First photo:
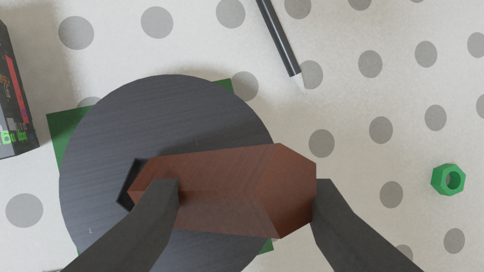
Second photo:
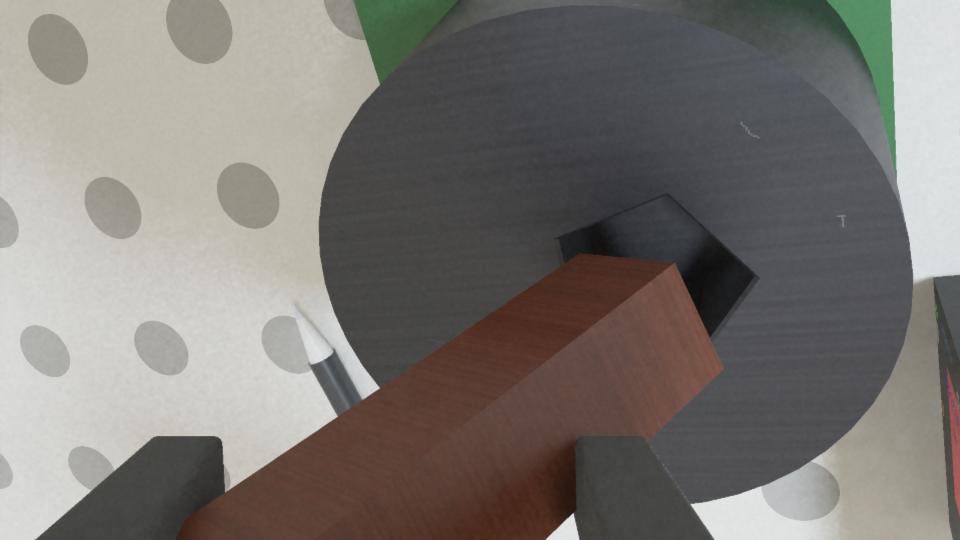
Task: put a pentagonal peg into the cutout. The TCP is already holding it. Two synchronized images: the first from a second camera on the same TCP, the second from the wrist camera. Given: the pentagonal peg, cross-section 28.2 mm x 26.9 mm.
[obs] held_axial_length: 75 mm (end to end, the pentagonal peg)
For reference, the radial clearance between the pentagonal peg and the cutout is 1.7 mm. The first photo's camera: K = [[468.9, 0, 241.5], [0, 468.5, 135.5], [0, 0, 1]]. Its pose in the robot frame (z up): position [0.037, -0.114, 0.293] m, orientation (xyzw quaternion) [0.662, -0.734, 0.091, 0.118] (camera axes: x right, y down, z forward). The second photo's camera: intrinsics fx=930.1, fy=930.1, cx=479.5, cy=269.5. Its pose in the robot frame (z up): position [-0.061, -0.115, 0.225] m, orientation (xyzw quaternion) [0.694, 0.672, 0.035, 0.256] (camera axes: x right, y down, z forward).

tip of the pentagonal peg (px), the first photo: (159, 191)
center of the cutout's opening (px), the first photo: (155, 191)
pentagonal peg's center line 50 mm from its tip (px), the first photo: (236, 190)
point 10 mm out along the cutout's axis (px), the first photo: (157, 191)
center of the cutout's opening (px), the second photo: (649, 285)
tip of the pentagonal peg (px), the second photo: (638, 328)
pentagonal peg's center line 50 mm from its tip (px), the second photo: (411, 513)
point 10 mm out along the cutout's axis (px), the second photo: (642, 320)
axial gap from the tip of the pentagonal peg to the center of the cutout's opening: 12.5 mm
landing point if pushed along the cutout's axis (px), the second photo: (647, 284)
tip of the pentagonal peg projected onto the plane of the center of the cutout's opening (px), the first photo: (156, 191)
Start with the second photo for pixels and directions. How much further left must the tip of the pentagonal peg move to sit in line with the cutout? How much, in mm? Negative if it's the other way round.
-0.3
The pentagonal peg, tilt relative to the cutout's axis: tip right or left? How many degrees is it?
right, 26°
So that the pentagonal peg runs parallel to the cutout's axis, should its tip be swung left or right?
left
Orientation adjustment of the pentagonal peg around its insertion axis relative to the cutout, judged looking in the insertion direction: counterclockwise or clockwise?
counterclockwise
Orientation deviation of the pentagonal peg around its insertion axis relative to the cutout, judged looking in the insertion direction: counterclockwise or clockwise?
clockwise
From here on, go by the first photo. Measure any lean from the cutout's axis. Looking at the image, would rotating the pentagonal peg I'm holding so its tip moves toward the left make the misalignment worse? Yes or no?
Yes
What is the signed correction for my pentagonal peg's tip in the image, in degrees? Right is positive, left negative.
26°
